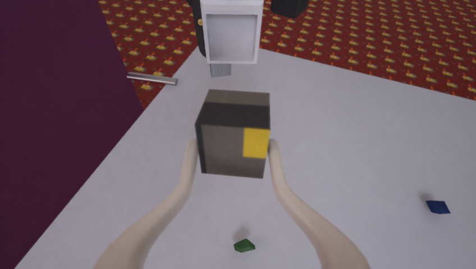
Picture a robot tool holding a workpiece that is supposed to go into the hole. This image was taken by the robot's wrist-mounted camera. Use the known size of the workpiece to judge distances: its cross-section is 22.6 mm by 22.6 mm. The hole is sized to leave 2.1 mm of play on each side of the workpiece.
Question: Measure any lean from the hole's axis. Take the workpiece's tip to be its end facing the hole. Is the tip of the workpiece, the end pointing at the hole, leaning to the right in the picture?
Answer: Yes
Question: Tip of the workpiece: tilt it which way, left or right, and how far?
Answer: 6.3° to the left
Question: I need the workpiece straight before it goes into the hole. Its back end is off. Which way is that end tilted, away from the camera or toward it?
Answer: Toward the camera.
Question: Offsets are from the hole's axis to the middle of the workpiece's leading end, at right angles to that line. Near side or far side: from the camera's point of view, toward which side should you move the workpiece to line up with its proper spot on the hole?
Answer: Near side
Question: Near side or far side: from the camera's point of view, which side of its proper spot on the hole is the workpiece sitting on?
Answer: Far side
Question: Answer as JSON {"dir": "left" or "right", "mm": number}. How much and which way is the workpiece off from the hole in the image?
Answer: {"dir": "right", "mm": 3.2}
